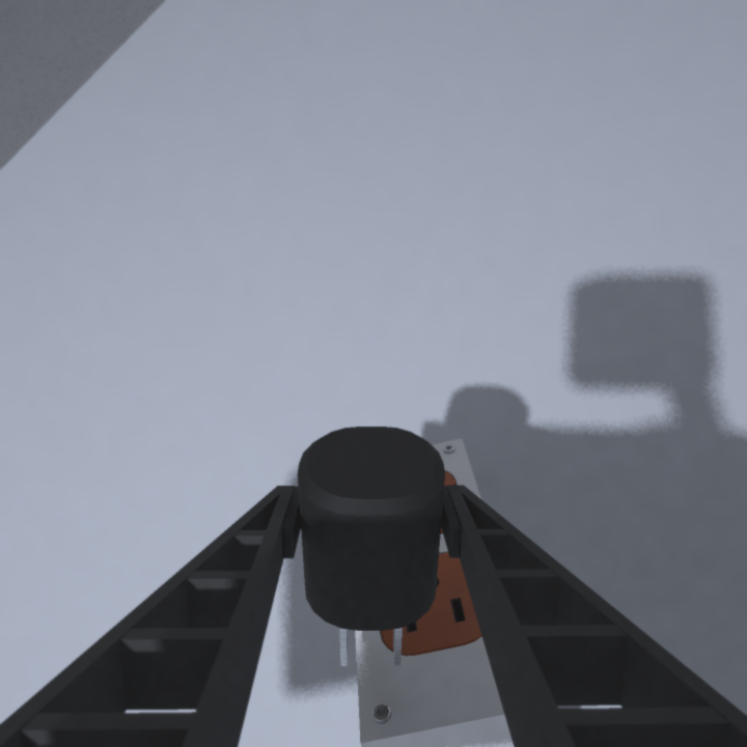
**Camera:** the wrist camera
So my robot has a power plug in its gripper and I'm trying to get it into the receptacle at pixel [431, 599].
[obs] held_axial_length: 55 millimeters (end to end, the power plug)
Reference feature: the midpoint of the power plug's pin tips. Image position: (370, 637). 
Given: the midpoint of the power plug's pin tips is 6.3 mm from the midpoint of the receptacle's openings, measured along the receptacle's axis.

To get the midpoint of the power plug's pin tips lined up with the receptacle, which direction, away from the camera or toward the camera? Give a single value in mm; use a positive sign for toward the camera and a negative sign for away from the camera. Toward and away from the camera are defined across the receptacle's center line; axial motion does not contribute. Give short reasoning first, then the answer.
Tip at (370, 637), receptacle at (431, 599)
Gap along the axis ≈ 6.3 mm
Pushed straight in, it lands at (376, 653)
Its miss has a component of 33.1 px toward the camera
Scale that way ≈ 3.14 px/mm
Offset = 33.1 / 3.14 = 10.5 mm
Answer: -10.5
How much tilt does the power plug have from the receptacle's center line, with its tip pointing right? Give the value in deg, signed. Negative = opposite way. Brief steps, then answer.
Tip at (370, 637)
50 mm back along its center line: (371, 479)
If it were straight, that would be at (316, 484)
The difference has a component of 54.5 px right
At about 4.78 px/mm, that's 54.5 / 4.78 = 11.4 mm
Its rear end leans asin(11.4 / 50) = 13° that way, so its tip points left
Answer: -13
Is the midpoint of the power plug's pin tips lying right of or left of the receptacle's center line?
left
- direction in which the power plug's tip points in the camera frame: [-0.01, 0.86, 0.50]
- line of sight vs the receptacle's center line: 41°
